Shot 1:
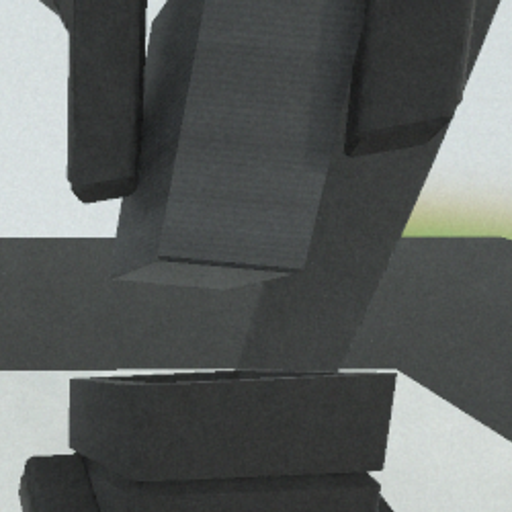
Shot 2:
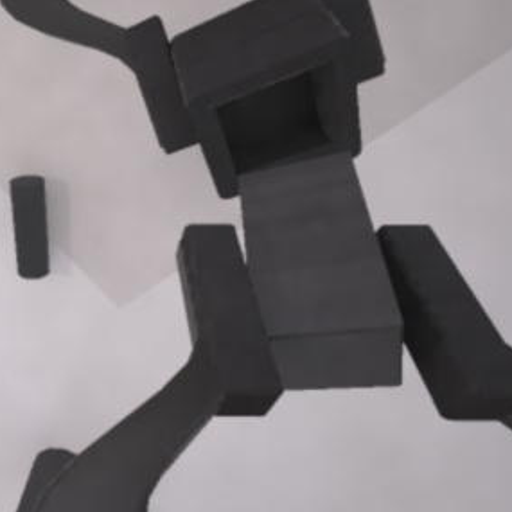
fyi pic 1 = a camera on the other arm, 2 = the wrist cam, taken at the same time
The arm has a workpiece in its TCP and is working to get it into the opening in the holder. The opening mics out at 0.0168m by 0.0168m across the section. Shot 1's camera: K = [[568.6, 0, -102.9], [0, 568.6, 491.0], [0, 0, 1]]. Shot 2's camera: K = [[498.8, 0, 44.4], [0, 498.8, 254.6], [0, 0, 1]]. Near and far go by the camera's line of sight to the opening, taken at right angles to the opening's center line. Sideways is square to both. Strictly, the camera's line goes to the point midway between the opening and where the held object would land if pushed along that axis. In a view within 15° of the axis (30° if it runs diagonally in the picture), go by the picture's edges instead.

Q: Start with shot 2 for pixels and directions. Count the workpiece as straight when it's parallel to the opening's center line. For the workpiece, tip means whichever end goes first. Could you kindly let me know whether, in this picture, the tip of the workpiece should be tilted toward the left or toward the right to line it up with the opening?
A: The tip should be tilted toward the left.
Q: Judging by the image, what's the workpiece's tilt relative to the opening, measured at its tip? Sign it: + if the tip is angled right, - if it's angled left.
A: 8°
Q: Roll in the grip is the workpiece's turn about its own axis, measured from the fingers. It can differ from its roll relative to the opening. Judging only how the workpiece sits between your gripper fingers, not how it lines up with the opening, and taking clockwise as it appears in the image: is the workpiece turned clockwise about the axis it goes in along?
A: No
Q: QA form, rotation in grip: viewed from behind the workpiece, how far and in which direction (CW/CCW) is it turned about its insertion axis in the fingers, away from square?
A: 26° CCW
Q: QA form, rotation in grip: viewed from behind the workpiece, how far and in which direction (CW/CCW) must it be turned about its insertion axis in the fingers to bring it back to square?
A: 26° CW
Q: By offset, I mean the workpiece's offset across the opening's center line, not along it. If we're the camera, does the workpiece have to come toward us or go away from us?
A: toward us
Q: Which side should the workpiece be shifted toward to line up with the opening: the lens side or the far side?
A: the lens side
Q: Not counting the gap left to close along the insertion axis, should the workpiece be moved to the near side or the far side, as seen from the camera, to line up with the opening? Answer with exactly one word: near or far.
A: near
